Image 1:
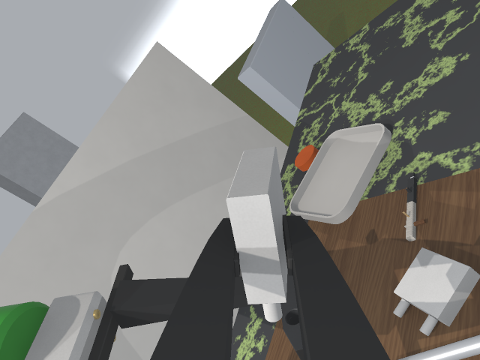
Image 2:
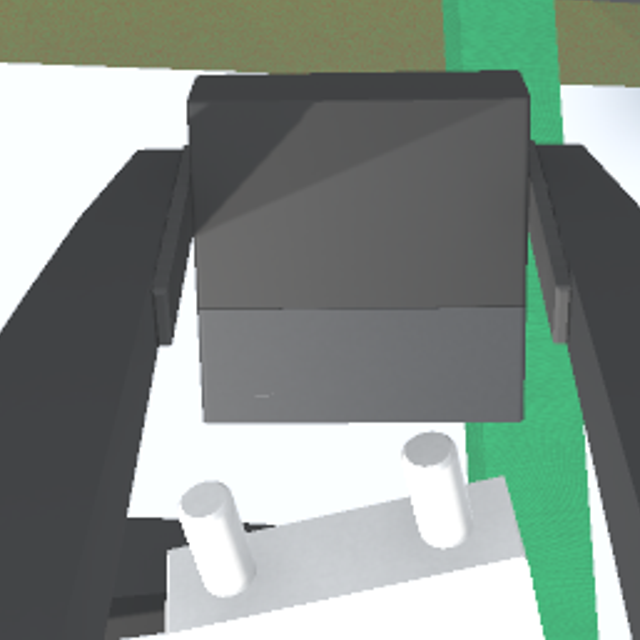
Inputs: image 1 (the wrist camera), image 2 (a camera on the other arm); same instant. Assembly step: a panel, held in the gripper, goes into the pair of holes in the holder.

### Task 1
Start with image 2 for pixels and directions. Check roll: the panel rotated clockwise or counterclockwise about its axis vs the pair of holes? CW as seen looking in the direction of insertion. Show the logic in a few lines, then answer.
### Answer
Across its tip, its midline runs from (177, 505) to (454, 443)
Matched to the pair of holes, that would run from (177, 496) to (456, 451)
So it's rolled about 5° clockwise
Answer: Clockwise
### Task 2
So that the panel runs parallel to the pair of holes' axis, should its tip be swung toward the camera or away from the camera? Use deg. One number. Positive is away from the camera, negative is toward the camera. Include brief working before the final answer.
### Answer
Tip at (315, 474)
20 mm back along its center line: (351, 592)
If it were straight, that would be at (319, 622)
The difference has a component of 23.8 px away from the camera
At about 5.73 px/mm, that's 23.8 / 5.73 = 4.2 mm
Its back end leans asin(4.2 / 20) = 12° that way, so its tip points toward the camera
Answer: 12
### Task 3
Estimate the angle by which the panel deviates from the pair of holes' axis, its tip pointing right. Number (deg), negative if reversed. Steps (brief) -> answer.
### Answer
Tip at (315, 474)
20 mm back along its center line: (351, 592)
If it were straight, that would be at (319, 622)
The difference has a component of 32.4 px right
At about 8.35 px/mm, that's 32.4 / 8.35 = 3.9 mm
Its back end leans asin(3.9 / 20) = 11° that way, so its tip points left
Answer: -11
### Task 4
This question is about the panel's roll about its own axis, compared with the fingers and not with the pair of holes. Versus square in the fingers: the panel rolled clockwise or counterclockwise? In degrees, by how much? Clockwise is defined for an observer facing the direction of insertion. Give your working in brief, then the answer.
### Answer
Across its tip, its midline runs from (177, 505) to (454, 443)
Square in the fingers, that would run from (178, 493) to (456, 454)
So it's rolled about 6° clockwise
Answer: Clockwise, 6 degrees
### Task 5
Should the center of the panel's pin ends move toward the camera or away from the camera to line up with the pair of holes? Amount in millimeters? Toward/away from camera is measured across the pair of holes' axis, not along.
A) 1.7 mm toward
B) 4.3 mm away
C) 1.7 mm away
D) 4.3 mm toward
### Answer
B
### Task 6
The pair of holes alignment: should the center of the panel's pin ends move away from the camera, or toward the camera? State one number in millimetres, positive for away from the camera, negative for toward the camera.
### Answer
4.3
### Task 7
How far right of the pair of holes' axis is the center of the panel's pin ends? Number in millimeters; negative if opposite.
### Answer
-5.6
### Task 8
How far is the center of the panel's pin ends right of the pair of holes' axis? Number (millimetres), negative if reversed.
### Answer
-5.6
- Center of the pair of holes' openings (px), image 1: (290, 289)
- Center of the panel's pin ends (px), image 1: (275, 293)
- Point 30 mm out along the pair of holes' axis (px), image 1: (265, 240)
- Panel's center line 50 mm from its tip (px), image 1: (256, 179)
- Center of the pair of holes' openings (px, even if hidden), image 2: (362, 399)
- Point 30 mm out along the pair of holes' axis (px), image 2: (365, 618)
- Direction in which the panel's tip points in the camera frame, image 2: [-0.22, -0.86, -0.46]
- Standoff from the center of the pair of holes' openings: 6.9 mm
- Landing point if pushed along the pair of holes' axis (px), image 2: (313, 420)
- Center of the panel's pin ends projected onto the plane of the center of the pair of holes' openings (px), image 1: (281, 303)
